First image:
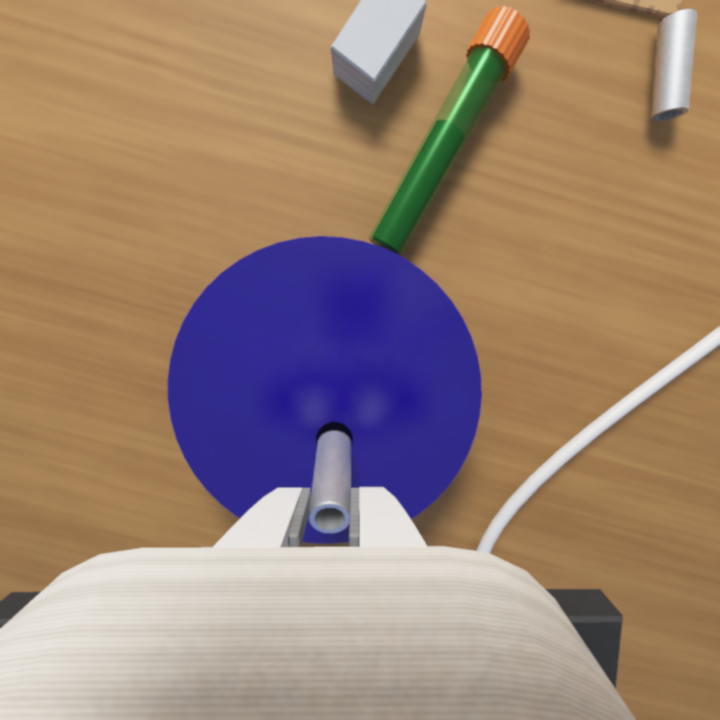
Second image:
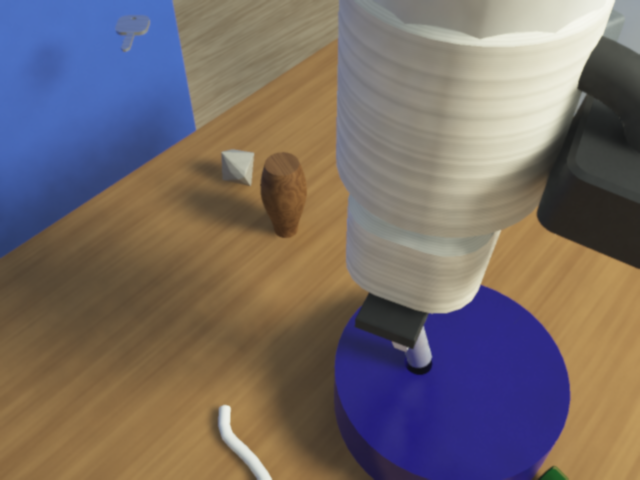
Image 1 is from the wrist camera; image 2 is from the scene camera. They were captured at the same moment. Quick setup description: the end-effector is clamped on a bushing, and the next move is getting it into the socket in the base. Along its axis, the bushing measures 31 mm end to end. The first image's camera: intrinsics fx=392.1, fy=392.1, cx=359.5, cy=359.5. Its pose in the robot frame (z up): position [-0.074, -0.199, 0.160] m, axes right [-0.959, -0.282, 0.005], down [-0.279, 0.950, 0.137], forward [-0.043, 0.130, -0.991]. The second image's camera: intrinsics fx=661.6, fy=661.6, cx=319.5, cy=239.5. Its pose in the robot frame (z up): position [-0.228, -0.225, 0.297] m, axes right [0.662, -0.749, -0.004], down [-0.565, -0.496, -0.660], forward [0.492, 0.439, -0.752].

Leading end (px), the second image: (419, 357)
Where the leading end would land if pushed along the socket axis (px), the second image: (418, 363)
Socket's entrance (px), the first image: (334, 439)
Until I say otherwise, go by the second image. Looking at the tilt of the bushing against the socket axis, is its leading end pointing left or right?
Right
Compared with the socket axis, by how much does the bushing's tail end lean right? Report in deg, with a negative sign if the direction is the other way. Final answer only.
-16.6
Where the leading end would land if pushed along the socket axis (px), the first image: (335, 439)
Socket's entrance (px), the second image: (418, 362)
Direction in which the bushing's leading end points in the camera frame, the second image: [0.27, 0.71, 0.65]
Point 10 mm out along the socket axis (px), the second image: (420, 351)
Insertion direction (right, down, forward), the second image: [0.00, 0.66, 0.75]
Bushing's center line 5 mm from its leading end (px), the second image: (417, 351)
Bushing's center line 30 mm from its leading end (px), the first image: (330, 514)
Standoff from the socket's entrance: 4.9 mm
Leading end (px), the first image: (334, 444)
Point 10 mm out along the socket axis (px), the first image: (332, 450)
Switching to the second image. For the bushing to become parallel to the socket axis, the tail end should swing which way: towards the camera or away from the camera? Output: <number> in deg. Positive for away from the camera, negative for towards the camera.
-1.8
